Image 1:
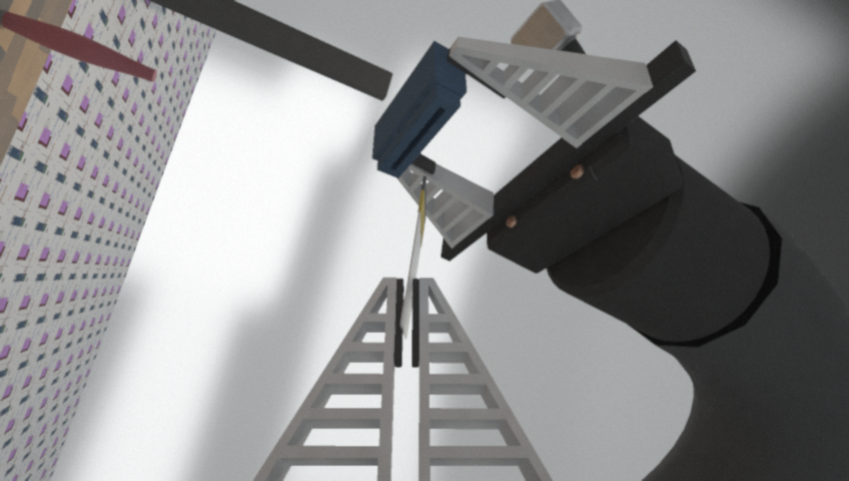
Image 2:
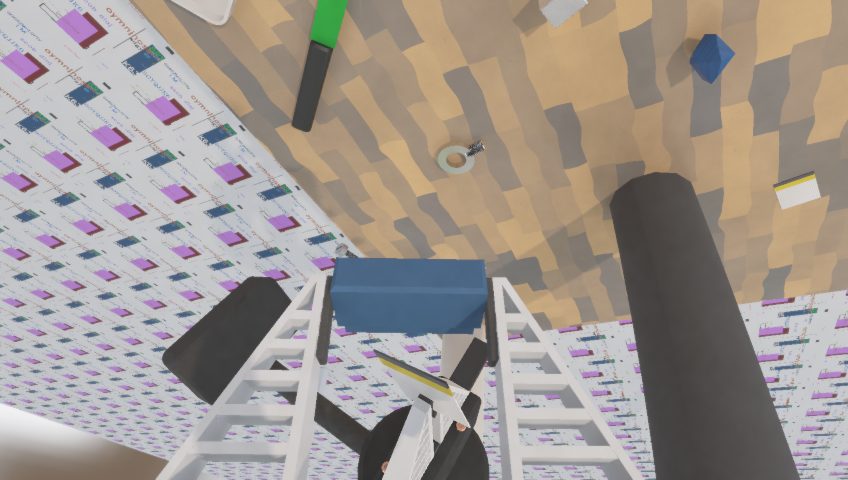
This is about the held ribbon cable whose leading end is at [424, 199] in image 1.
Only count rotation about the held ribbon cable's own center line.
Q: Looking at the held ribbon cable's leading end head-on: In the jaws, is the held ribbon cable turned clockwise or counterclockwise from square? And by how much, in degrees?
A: Clockwise, 1.0°

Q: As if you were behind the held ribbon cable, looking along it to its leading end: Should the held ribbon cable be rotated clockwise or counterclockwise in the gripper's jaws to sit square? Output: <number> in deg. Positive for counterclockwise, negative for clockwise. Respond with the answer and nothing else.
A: -1.0

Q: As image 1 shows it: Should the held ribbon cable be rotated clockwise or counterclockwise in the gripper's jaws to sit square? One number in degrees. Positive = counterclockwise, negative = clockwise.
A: -1.0
